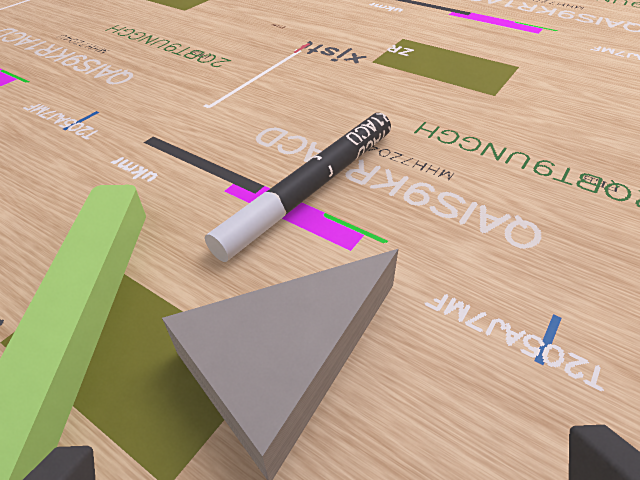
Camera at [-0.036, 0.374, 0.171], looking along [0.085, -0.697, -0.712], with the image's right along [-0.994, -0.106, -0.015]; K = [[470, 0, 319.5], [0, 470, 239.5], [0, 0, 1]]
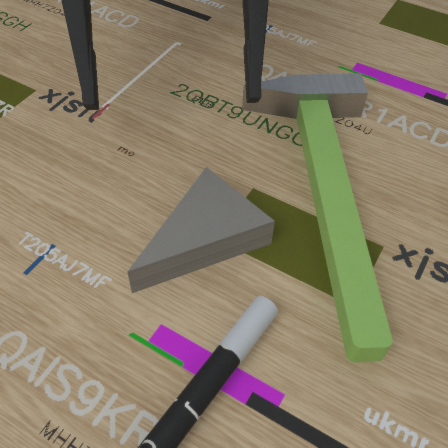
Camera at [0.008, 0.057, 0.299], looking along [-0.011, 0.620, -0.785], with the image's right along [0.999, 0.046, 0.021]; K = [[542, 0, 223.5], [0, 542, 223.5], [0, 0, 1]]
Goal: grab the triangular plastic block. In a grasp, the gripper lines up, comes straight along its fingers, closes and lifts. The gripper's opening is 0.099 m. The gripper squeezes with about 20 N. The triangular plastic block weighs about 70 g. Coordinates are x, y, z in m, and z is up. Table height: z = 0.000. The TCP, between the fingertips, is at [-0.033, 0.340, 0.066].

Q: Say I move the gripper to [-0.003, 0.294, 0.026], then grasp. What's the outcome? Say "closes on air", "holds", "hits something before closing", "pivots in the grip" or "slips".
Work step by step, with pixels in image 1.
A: Open fingertips: [112, 368] and [400, 357]
Their height above the table: 0.026 m
Way in: clear.
The fingers overlap it by 0.007 m from their tips.
They meet a corner or a slope.
That's too steep for friction to hold.
Answer: slips

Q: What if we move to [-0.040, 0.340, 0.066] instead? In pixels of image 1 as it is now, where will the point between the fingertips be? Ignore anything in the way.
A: [366, 477]

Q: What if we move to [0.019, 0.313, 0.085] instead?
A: [118, 298]

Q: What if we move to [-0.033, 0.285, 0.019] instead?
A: [343, 360]

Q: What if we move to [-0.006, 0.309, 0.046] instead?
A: [247, 376]
